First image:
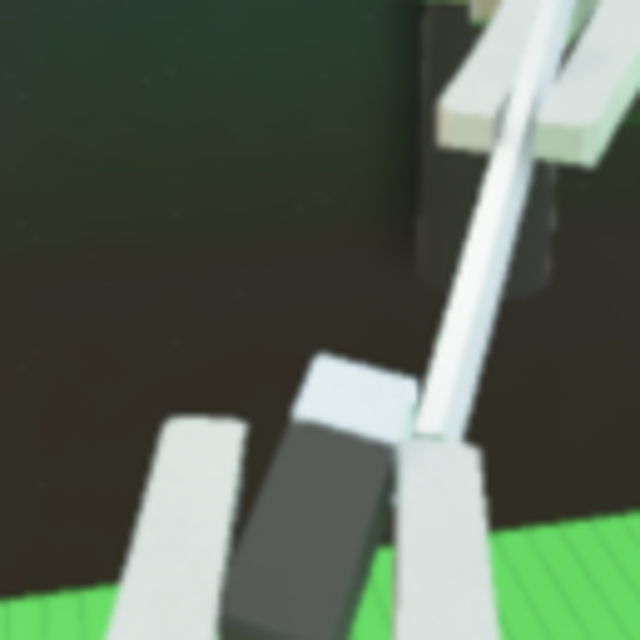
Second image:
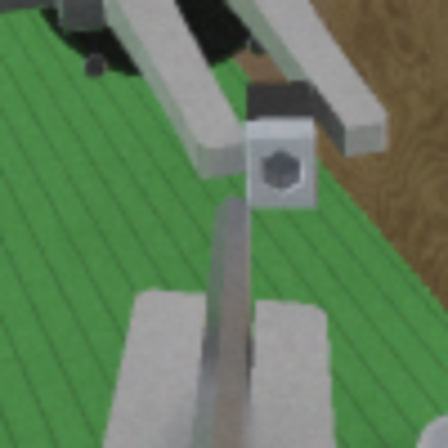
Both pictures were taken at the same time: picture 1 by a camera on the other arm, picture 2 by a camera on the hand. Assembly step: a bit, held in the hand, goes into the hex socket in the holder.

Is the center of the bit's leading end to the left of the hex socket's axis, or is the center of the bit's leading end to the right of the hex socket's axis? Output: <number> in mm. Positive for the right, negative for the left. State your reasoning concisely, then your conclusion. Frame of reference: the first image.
Leading end at (432, 448), hex socket at (366, 399)
Gap along the axis ≈ 0.3 mm
Pushed straight in, it lands at (431, 451)
Its miss has a component of 78.2 px to the right
Scale that way ≈ 12.04 px/mm
Offset = 78.2 / 12.04 = 6.5 mm
Answer: +6.5

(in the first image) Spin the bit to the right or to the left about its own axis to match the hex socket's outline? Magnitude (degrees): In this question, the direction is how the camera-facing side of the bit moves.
Unclear from this view: somewhere between 26 degrees left and 4 degrees right. A closer look or another angle would help.

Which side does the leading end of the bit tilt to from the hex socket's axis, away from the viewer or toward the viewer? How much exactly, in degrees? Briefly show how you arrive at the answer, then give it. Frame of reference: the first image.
Leading end at (432, 448)
50 mm back along its center line: (539, 63)
If it were straight, that would be at (542, 90)
The difference has a component of 25.2 px toward the viewer
At about 6.87 px/mm, that's 25.2 / 6.87 = 3.7 mm
Its rear end leans asin(3.7 / 50) = 4° that way, so its leading end points away from the viewer
Answer: Away, 4 degrees

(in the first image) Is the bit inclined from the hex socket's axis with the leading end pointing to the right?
Yes

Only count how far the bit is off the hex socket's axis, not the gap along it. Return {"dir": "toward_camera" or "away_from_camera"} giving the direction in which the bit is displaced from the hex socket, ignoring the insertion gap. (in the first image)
{"dir": "away_from_camera"}

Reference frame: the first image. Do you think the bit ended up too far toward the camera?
No

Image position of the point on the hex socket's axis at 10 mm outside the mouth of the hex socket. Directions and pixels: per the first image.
(398, 311)

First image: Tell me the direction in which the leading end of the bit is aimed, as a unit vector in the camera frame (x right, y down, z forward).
[-0.31, 0.67, -0.67]

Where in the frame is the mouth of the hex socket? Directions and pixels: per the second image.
(281, 172)

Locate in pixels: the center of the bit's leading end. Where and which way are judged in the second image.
(233, 212)

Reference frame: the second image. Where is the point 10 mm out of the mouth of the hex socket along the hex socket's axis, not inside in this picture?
(282, 203)

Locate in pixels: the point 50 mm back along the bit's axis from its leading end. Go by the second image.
(223, 412)

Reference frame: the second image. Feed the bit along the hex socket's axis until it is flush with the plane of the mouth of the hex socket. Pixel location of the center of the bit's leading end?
(233, 211)

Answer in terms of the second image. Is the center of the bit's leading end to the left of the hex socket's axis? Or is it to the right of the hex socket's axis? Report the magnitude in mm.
Left, 5.6 mm

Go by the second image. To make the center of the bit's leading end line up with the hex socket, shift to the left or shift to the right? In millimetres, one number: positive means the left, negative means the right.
-5.6
